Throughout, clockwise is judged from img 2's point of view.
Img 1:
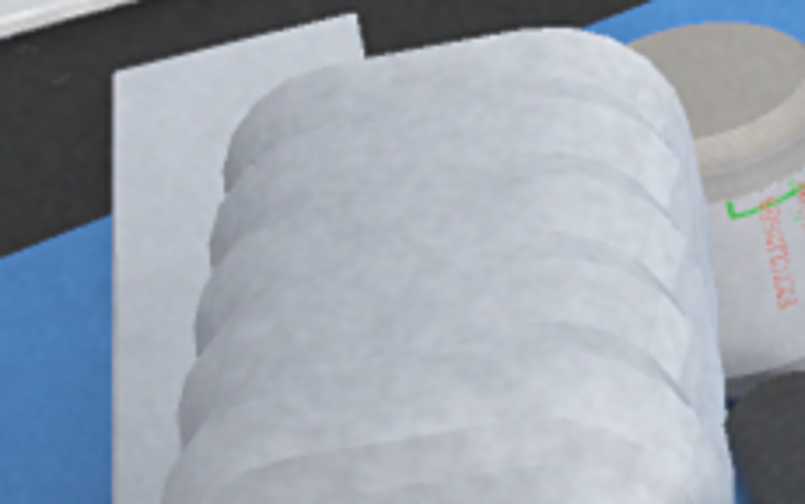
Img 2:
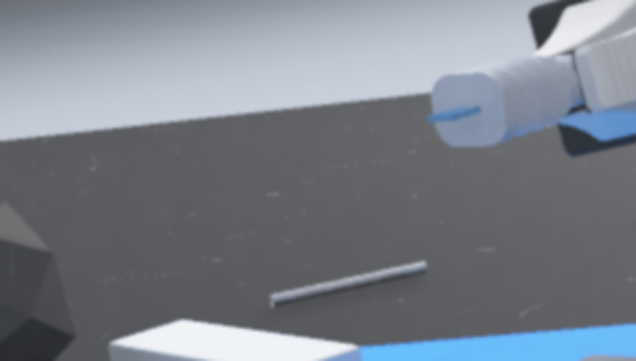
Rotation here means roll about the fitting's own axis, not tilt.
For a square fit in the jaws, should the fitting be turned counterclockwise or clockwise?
Counterclockwise

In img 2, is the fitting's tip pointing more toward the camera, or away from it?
Toward
